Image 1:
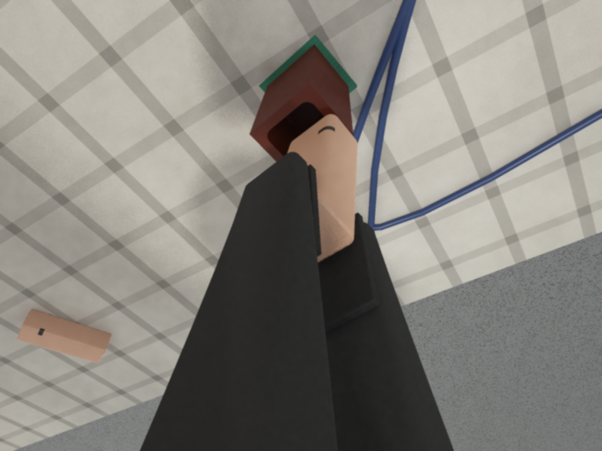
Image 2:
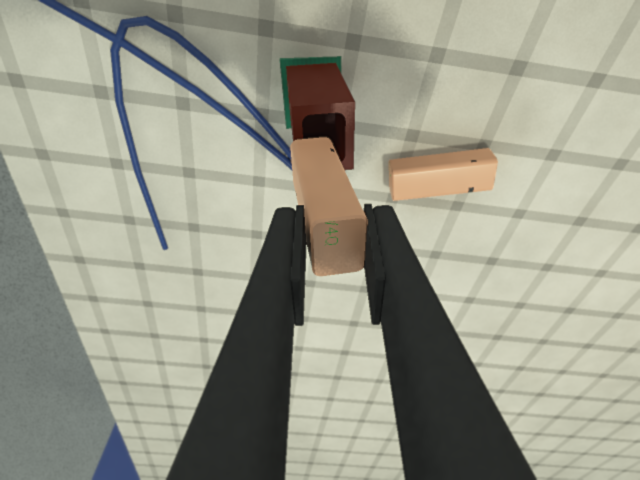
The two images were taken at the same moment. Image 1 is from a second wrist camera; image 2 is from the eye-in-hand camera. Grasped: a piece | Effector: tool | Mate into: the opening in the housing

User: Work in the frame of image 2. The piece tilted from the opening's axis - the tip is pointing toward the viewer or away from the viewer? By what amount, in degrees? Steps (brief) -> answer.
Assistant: If it were straight, the piece would be seen about 28° from end-on
It's seen about 26° from end-on
Its back end leans 28 - 26 = 2° toward the viewer, so its tip points away from the viewer
So: 2° away
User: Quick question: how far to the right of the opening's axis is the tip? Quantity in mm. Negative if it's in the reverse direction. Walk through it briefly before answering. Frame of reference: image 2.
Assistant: Tip at [311, 162], opening at [324, 140]
Gap along the axis ≈ 7.0 mm
Pushed straight in, it lands at [310, 154]
Its miss has a component of 17.0 px to the left
Scale that way ≈ 2.46 px/mm
Offset = 17.0 / 2.46 = 6.9 mm
So: -6.9
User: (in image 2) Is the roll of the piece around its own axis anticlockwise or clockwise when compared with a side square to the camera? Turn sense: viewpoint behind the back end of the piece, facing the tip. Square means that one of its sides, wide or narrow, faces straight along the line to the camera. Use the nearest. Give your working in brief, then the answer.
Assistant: Across its tip, its midline runs from [293, 164] to [329, 160]
Square to the camera, that would run from [294, 168] to [329, 156]
So it's rolled about 14° clockwise
So: clockwise
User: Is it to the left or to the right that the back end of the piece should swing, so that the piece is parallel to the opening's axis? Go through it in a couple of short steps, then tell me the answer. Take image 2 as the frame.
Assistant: Tip at [311, 162]
50 mm back along its center line: [335, 235]
If it were straight, that would be at [326, 242]
The difference has a component of 10.2 px to the right
At about 3.39 px/mm, that's 10.2 / 3.39 = 3.0 mm
Its back end leans asin(3.0 / 50) = 3° that way, so its tip points to the left
So: left
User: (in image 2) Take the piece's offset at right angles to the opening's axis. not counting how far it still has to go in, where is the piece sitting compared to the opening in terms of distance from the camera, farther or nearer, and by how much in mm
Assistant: farther, 4.8 mm
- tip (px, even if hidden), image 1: [323, 145]
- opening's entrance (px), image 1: [300, 134]
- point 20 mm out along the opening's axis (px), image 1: [297, 159]
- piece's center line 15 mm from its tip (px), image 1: [319, 164]
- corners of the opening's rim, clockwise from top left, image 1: [263, 135], [308, 97], [339, 133], [294, 167]
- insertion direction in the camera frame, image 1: [0.06, -0.57, 0.82]
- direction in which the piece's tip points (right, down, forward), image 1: [0.13, -0.56, 0.82]
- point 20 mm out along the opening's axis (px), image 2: [330, 163]
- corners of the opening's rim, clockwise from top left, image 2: [301, 115], [345, 111], [345, 162], [304, 165]
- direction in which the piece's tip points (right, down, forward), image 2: [-0.16, -0.59, 0.79]
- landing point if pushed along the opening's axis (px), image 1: [323, 136]
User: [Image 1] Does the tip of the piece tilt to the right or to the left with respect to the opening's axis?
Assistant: right
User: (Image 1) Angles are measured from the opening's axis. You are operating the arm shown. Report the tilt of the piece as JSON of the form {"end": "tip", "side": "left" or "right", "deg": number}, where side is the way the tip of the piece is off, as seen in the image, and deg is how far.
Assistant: {"end": "tip", "side": "right", "deg": 4}
